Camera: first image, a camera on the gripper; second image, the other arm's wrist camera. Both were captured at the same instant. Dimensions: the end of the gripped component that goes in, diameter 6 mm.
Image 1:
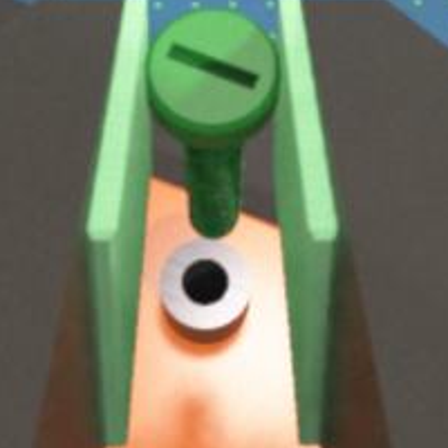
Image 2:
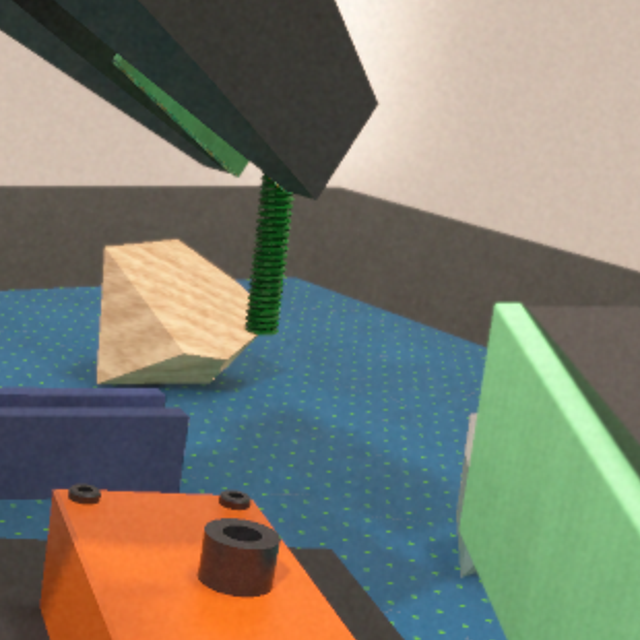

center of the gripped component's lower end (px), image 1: (213, 215)
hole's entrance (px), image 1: (205, 281)
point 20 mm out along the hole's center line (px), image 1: (204, 236)
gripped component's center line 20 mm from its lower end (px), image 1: (213, 153)
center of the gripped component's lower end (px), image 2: (261, 331)
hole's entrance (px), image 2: (242, 533)
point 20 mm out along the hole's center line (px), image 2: (258, 428)
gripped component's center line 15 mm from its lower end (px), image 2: (270, 244)
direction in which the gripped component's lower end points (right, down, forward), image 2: [-0.07, 0.95, 0.31]
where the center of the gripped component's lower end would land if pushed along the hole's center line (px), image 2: (229, 539)
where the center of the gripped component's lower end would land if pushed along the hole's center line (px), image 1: (214, 309)
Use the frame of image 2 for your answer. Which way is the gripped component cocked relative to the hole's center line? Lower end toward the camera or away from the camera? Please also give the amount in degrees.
away, 2 deg
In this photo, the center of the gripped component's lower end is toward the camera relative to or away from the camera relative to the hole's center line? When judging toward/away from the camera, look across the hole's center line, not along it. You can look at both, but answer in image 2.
toward
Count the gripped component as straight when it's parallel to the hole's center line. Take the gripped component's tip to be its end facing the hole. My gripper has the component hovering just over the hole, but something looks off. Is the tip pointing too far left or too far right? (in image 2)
Too far right.
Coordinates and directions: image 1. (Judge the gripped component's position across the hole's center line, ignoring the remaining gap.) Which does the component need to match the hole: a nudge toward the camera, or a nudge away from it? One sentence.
It needs a nudge away from the camera.
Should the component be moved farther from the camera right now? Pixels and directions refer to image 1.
Yes
